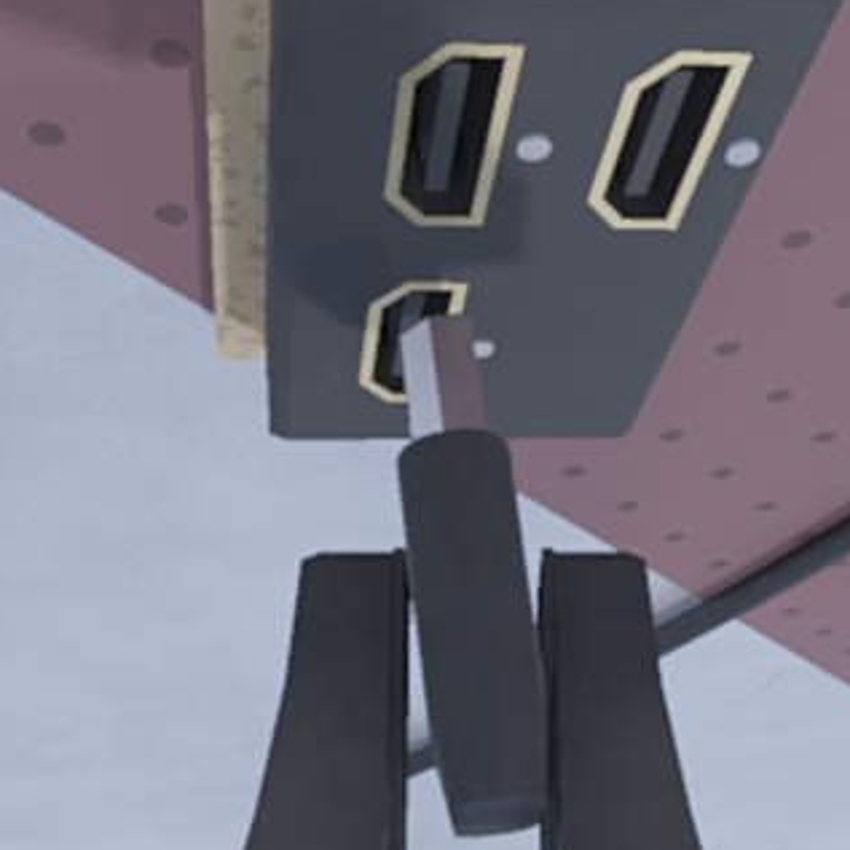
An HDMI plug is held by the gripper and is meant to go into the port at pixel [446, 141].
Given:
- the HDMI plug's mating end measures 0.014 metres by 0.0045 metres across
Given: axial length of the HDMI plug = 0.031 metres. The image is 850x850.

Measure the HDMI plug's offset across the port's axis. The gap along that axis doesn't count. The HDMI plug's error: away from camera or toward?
Away from the camera.
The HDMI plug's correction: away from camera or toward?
Toward the camera.
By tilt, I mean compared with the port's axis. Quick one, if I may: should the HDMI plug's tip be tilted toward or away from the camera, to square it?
Away
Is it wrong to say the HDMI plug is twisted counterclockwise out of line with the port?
No
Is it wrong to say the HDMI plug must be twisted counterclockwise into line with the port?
Yes
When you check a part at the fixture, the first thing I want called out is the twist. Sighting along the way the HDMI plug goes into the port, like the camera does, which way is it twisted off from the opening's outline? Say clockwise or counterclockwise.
counterclockwise
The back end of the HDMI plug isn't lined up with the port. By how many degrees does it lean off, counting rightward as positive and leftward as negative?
+2°
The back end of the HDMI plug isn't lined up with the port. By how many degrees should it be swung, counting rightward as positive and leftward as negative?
-2°
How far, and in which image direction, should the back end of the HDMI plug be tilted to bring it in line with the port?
2° to the left
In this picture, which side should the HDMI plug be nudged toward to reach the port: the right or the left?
It should be nudged toward the right.
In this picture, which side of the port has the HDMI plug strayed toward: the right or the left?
It has strayed toward the left.
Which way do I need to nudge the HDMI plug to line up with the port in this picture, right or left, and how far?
Right, 1.9 mm
